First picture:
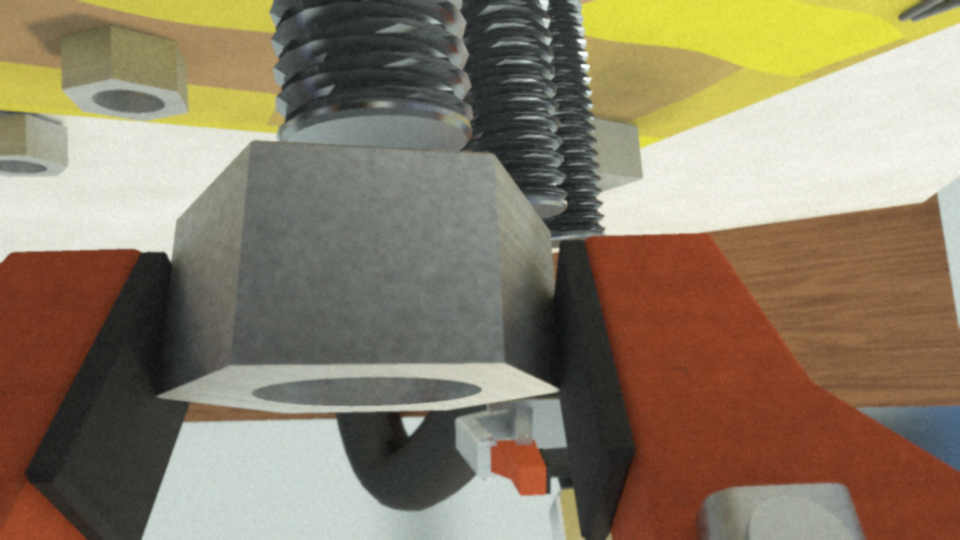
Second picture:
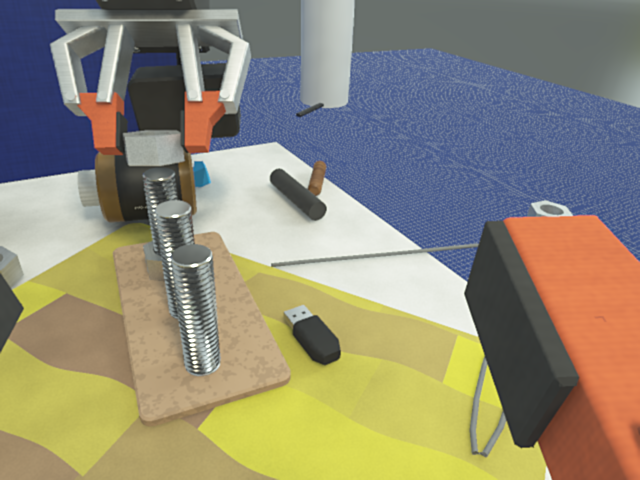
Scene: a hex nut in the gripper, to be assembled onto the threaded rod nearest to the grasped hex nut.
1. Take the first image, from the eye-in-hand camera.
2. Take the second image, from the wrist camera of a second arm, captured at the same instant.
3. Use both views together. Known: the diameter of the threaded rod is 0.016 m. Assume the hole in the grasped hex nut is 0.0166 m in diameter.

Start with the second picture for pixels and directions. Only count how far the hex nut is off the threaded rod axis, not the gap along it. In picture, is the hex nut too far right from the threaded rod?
No

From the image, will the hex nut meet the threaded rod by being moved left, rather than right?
No

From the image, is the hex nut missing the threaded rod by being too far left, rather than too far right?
Yes

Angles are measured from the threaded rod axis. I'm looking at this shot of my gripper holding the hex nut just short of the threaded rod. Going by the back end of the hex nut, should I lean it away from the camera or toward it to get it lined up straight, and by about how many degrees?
Toward the camera, 13°
